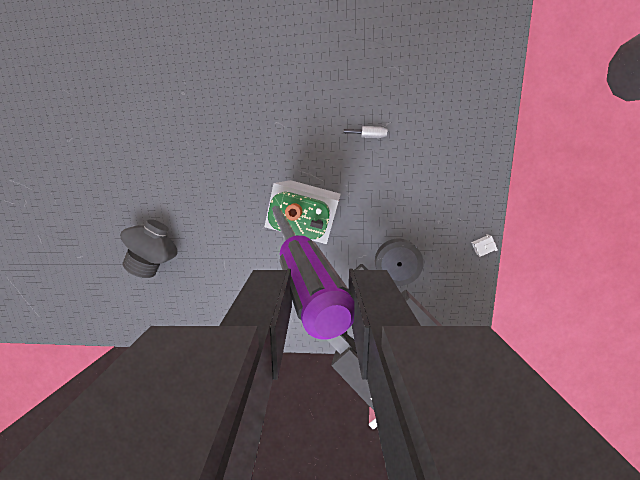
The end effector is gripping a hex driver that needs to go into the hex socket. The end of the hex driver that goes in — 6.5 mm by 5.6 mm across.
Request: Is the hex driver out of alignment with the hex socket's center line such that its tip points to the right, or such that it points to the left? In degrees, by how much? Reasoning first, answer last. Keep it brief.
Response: Tip at (276, 209)
50 mm back along its center line: (286, 229)
If it were straight, that would be at (254, 221)
The difference has a component of 29.7 px to the right
At about 1.68 px/mm, that's 29.7 / 1.68 = 17.7 mm
Its back end leans asin(17.7 / 50) = 21° that way, so its tip points to the left
Final answer: 21° left

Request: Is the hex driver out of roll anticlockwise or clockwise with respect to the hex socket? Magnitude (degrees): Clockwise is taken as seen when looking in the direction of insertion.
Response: Hard to tell from this view: probably between 19° clockwise and 9° anticlockwise. I'd look again from closer, or from another side.

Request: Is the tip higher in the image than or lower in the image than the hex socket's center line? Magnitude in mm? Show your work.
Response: Tip at (276, 209), hex socket at (292, 212)
Gap along the axis ≈ 3.2 mm
Pushed straight in, it lands at (277, 208)
Its miss has a component of 3.8 px toward the top of the picture
Scale that way ≈ 1.31 px/mm
Offset = 3.8 / 1.31 = 2.9 mm
Final answer: 2.9 mm higher

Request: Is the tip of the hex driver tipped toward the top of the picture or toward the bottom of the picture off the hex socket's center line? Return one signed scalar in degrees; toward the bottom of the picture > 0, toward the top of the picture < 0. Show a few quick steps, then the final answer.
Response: Tip at (276, 209)
50 mm back along its center line: (286, 229)
If it were straight, that would be at (254, 221)
The difference has a component of 9.1 px toward the bottom of the picture
At about 1.69 px/mm, that's 9.1 / 1.69 = 5.4 mm
Its back end leans asin(5.4 / 50) = 6° that way, so its tip points toward the top of the picture
Final answer: -6

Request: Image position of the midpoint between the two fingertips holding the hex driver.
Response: (319, 287)

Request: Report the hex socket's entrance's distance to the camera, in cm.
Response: 21.4 cm

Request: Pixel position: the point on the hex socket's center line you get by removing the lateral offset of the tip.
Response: (291, 213)
